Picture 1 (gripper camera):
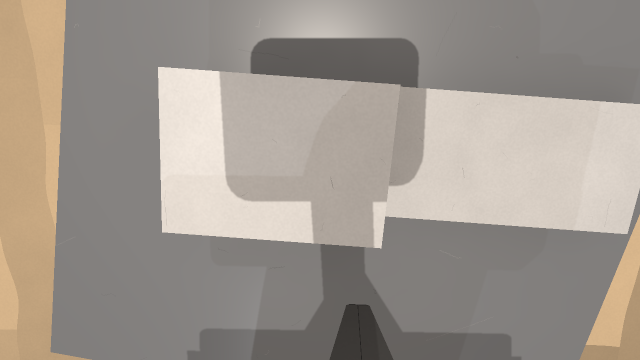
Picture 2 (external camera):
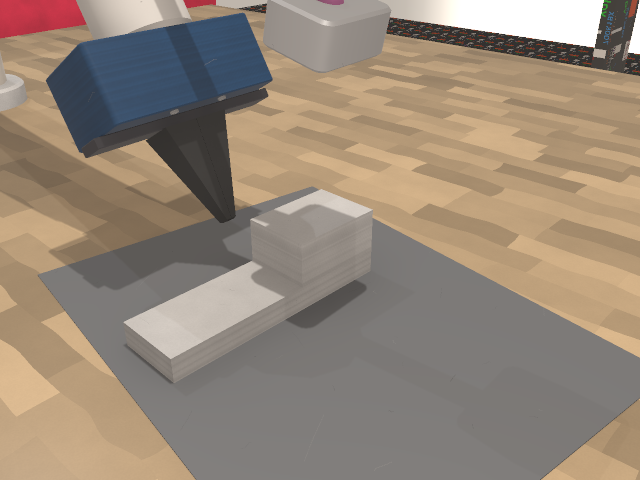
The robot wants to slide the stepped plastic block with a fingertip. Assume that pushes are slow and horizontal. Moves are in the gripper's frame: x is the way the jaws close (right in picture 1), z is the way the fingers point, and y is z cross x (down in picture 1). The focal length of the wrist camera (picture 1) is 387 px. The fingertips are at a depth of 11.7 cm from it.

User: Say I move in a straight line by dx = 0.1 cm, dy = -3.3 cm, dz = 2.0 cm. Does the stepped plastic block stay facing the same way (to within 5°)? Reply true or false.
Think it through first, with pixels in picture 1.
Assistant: The push goes from [356, 309] to [365, 186].
In picture 1, it goes mostly up.
The center of mass is at [363, 152]. Projected to the push's height, it's at [367, 161].
The push's line passes through the center of mass.
Pushing up, through the center of mass, slides it with almost no turn.
Answer: true
